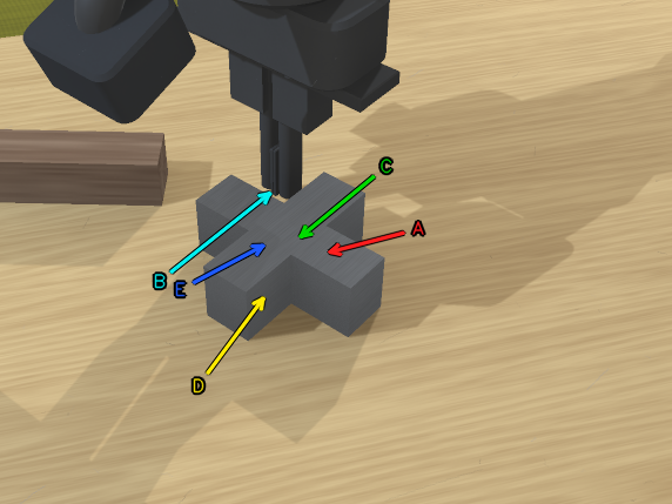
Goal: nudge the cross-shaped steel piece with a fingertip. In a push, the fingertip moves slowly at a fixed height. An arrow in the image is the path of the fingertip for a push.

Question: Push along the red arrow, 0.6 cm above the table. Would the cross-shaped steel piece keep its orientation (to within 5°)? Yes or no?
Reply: No
